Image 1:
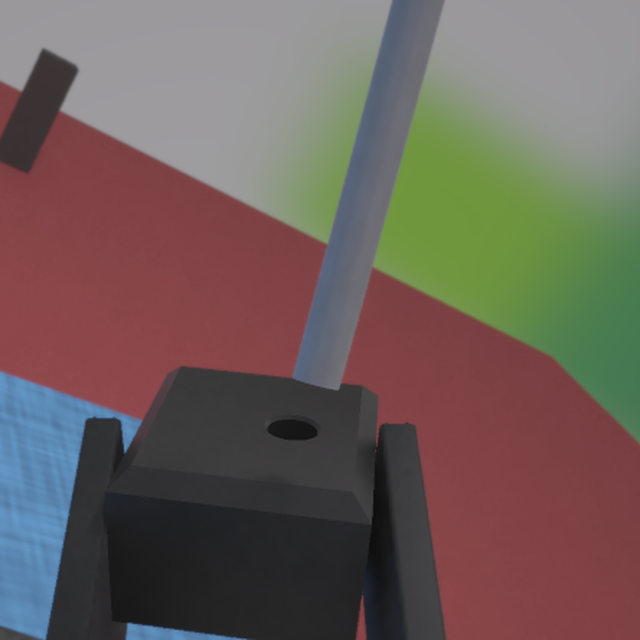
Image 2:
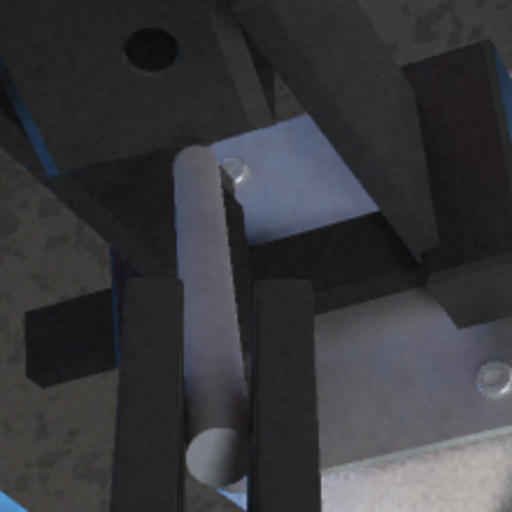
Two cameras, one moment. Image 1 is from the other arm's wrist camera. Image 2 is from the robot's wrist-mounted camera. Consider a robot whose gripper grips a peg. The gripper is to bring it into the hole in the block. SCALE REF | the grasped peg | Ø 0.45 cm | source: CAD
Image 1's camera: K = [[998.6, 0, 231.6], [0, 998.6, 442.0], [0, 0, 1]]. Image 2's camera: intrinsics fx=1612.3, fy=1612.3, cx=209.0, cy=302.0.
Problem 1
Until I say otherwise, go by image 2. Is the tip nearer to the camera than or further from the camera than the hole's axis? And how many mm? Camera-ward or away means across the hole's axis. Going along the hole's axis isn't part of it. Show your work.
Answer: Image 2: tip at (196, 167), hole at (151, 52)
Image 1: tip at (315, 383), hole at (292, 427)
Let g be the gap along the axis, d the offset away from image 2's camera, and s the offset to the right in image 2
s ≈ 4.9 mm
In image 2 it looks 10.7 mm out along the axis: 0.6 g + 0.8 d - 0.02 s = 10.7
In image 1 it looks 4.2 mm out along the axis: 0.9 g - 0.41 d - 0.18 s = 4.2
Solving: g = 8.8 mm, d = 6.9 mm
Final answer: 6.9 mm further
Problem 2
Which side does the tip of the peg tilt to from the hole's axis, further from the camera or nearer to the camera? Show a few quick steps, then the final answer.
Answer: If it were straight, the peg would be seen about 40° from end-on
It's seen about 20° from end-on
Its rear end leans 40 - 20 = 20° nearer to the camera, so its tip points further from the camera
Final answer: Further
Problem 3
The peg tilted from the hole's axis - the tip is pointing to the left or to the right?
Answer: Left
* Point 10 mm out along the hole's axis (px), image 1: (300, 337)
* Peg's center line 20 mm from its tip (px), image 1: (373, 167)
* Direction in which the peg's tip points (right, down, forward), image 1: [-0.25, 0.96, 0.16]
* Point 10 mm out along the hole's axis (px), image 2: (147, 116)
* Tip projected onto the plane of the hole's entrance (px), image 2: (197, 110)
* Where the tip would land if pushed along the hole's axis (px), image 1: (307, 467)
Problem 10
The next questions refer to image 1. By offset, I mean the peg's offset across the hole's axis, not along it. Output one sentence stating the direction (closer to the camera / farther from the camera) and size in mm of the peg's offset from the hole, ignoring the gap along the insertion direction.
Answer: The peg is 8.3 mm closer to the camera.
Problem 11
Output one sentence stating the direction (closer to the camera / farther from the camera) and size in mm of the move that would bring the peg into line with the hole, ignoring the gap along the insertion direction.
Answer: Move it 8.3 mm farther from the camera.
